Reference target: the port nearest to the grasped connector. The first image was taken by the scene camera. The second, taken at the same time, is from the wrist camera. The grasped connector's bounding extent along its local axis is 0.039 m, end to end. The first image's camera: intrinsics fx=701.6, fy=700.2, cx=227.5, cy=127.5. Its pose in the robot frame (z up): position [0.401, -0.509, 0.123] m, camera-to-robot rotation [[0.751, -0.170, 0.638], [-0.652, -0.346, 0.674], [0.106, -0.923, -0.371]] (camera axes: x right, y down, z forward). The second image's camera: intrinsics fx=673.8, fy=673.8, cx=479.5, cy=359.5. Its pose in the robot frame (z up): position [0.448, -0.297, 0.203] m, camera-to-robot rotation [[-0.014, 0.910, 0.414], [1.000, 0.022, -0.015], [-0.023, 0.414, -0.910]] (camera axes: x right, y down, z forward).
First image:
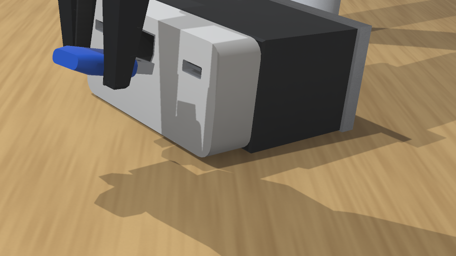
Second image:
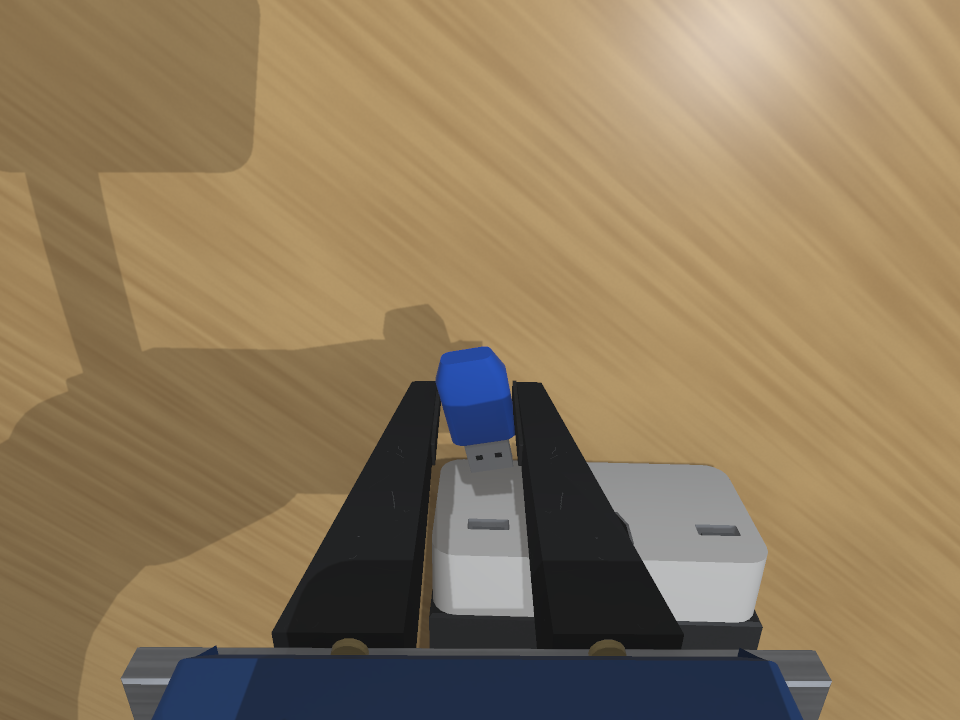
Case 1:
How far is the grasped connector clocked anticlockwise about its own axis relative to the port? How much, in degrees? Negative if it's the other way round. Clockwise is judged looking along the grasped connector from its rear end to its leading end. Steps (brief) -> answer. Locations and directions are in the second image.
Across its leading end, its midline runs from (471, 467) to (513, 461)
Matched to the port, that would run from (471, 467) to (513, 462)
So it's rolled about 2° anticlockwise
Final answer: 2
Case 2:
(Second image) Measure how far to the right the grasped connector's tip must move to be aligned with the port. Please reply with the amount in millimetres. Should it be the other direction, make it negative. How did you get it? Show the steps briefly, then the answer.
Leading end at (492, 464), port at (488, 524)
Gap along the axis ≈ 24.3 mm
Pushed straight in, it lands at (490, 533)
Its miss has a component of 2.0 px to the right
Scale that way ≈ 3.33 px/mm
Offset = 2.0 / 3.33 = 0.6 mm
Final answer: -0.6
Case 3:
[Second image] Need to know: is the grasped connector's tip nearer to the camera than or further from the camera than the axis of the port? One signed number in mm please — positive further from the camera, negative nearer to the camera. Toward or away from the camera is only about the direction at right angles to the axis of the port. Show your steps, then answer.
The second image: leading end at (492, 464), port at (488, 524)
The first image: leading end at (142, 65), port at (191, 69)
Let g be the gap along the axis, d the offset away from the second image's camera, and s the offset to the right in the second image
s ≈ 0.6 mm
In the second image it looks 16.4 mm out along the axis: 0.79 g + 0.62 d = 16.4
In the first image it looks -4.3 mm across the axis (down is positive): 0.92 d - 0.38 s = -4.3
Solving: g = 24.2 mm, d = -4.4 mm
Final answer: -4.4
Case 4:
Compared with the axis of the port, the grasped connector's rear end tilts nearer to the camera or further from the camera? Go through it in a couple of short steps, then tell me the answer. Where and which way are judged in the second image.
If it were straight, the grasped connector would be seen about 57° from end-on
It's seen about 44° from end-on
Its rear end leans 57 - 44 = 13° nearer to the camera, so its leading end points further from the camera
Final answer: nearer
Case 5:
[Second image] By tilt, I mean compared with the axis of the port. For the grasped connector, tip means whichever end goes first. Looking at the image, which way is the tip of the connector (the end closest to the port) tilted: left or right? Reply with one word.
right
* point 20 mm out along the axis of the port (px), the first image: (151, 75)
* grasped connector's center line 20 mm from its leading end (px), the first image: (105, 62)
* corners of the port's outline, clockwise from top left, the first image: (182, 59), (201, 67), (200, 79), (181, 70)
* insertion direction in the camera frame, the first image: [0.75, -0.17, 0.64]
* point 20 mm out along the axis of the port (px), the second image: (489, 468)
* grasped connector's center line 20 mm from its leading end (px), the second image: (479, 412)
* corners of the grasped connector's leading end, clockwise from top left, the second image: (471, 461), (512, 455), (513, 467), (471, 473)
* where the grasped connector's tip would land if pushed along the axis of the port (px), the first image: (191, 58)
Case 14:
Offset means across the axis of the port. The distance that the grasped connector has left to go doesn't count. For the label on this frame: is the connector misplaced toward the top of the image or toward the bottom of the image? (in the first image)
Top
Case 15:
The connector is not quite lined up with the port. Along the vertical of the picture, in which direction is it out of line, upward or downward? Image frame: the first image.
Upward
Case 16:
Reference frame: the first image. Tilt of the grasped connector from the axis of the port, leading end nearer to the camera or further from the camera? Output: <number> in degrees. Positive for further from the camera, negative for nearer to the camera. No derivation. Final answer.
15
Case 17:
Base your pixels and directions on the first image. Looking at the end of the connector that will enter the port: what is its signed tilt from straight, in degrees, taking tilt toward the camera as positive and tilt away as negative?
-15°
